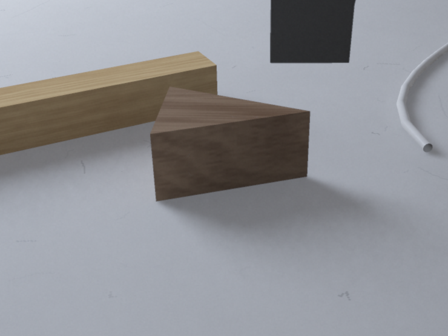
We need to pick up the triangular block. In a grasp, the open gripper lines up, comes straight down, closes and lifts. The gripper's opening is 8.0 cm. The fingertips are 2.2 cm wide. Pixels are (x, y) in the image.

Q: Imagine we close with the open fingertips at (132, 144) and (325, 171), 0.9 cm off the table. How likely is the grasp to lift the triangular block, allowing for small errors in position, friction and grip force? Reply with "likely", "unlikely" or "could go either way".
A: could go either way
